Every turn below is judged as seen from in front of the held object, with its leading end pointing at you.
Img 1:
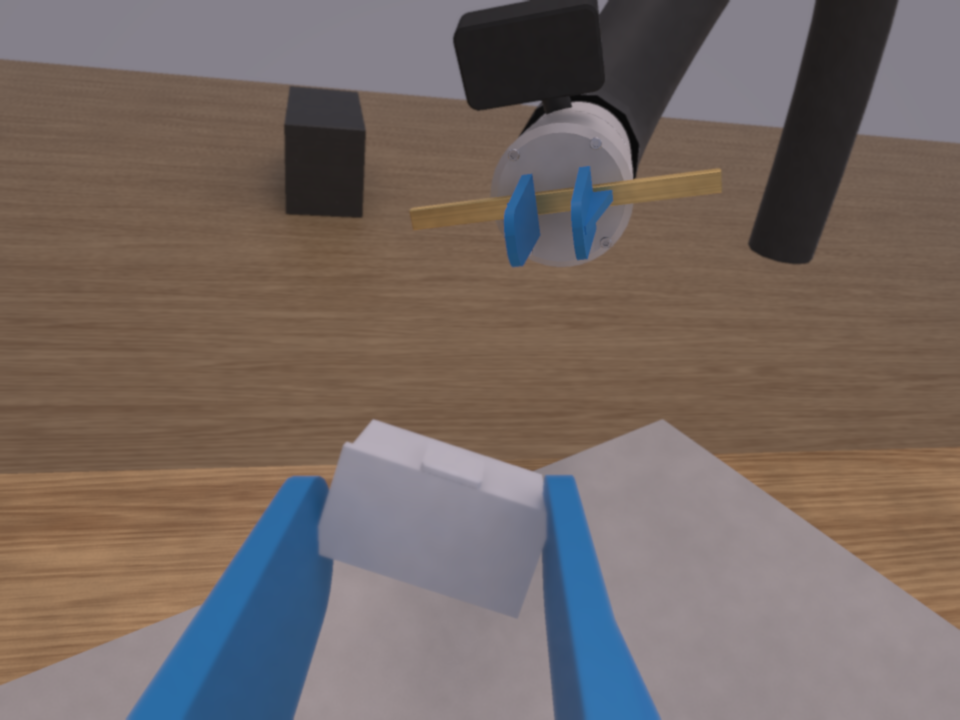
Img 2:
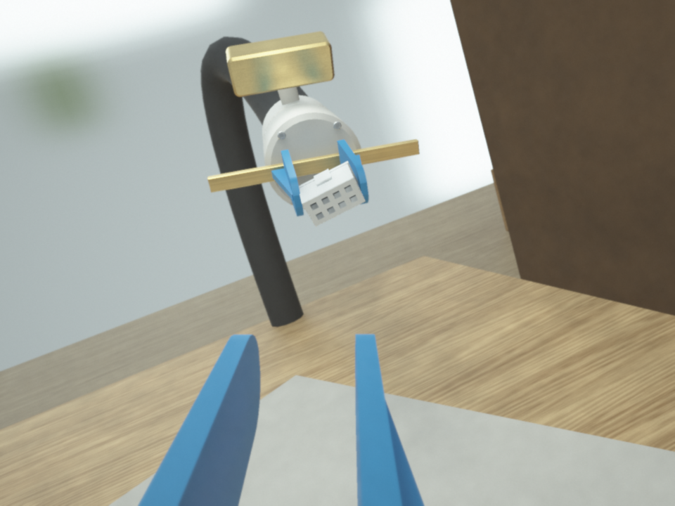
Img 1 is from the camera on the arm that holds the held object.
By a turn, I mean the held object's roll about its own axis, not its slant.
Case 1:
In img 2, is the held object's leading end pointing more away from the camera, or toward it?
toward

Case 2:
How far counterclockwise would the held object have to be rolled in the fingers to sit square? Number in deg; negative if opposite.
-19

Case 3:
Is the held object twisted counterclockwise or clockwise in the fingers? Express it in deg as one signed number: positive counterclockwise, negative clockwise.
19
